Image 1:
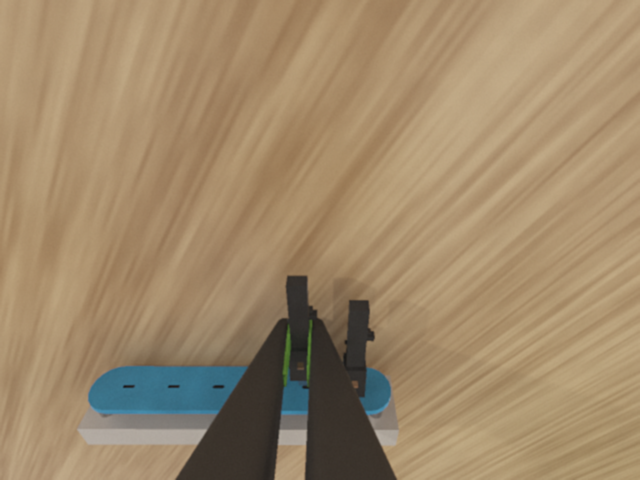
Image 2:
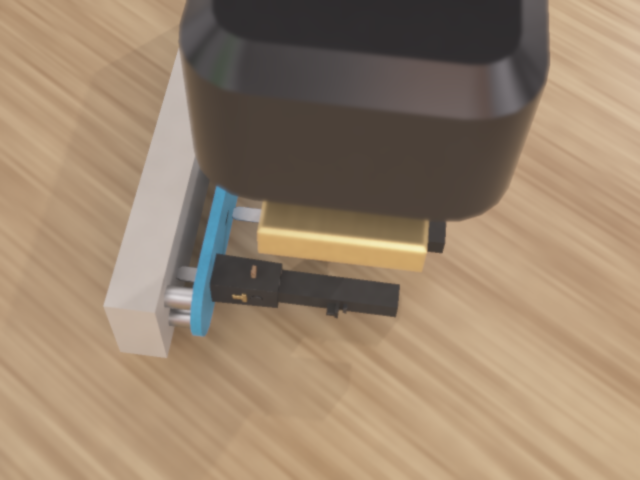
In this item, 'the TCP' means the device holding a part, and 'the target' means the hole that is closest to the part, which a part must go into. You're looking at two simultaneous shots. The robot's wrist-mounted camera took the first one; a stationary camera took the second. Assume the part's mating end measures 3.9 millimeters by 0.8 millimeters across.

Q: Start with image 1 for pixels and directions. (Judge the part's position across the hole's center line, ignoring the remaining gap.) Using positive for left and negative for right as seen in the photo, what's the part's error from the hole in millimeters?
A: +1.7 mm
